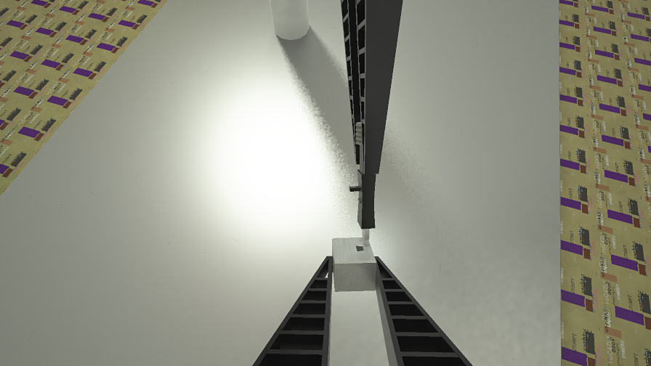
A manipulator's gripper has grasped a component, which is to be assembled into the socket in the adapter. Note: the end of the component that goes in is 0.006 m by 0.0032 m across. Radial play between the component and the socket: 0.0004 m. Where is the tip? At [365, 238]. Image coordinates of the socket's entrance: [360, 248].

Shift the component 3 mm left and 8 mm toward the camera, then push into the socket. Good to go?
No. Roll the component 4° clockwise, as seen from its tail end. Then make that move, and push it straight in.
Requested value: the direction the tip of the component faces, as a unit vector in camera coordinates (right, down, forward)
[0.03, 0.96, 0.28]
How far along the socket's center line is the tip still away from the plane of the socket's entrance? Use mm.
2 mm
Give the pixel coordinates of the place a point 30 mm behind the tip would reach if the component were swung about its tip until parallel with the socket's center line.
[367, 189]
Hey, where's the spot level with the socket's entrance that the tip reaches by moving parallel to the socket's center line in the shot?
[365, 242]
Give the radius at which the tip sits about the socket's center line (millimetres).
8 mm
